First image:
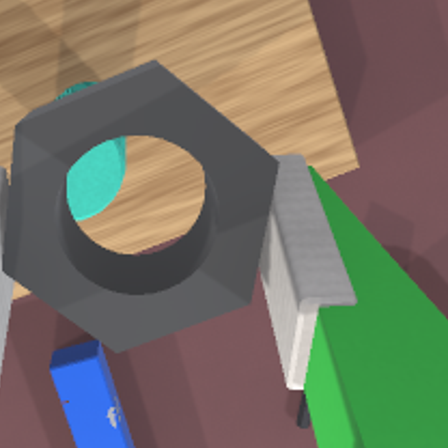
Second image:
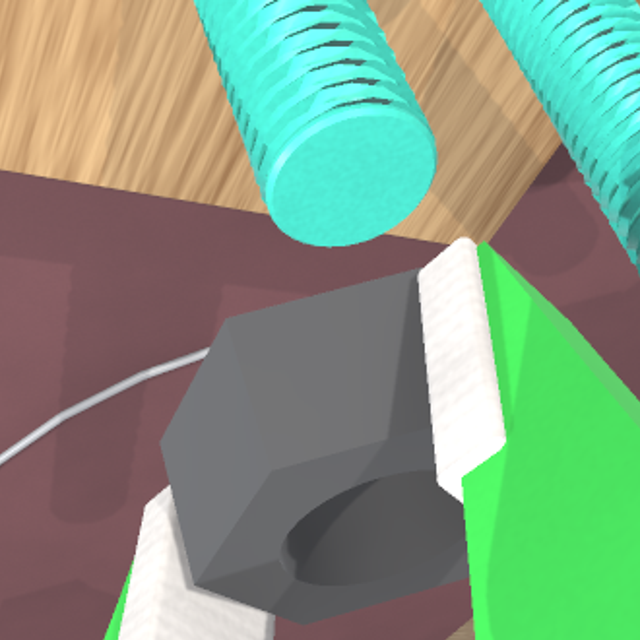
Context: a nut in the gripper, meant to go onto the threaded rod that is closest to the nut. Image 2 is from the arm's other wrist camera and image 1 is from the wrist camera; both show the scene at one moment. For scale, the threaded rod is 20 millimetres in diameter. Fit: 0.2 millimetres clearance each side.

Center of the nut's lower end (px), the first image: (135, 188)
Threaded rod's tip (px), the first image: (68, 168)
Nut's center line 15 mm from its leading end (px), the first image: (136, 213)
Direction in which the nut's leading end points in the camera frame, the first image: [0.00, -0.29, 0.96]
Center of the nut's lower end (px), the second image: (333, 392)
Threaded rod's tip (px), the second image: (354, 184)
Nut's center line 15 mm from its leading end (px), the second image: (377, 514)
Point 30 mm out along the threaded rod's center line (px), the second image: (446, 403)
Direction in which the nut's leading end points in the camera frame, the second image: [-0.27, -0.81, 0.51]
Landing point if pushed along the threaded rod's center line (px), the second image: (284, 253)
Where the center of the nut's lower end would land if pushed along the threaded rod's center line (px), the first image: (134, 163)

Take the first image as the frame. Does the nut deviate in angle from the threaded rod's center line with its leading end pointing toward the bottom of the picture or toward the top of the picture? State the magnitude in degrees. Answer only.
0°

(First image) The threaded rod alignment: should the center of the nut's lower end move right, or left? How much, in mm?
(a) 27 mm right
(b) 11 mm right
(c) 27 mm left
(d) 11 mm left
d

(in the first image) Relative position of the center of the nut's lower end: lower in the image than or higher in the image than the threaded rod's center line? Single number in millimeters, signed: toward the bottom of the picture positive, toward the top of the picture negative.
-1

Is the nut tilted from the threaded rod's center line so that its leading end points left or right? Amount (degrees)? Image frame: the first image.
0°

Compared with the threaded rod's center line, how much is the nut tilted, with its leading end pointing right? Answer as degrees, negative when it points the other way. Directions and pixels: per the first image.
0
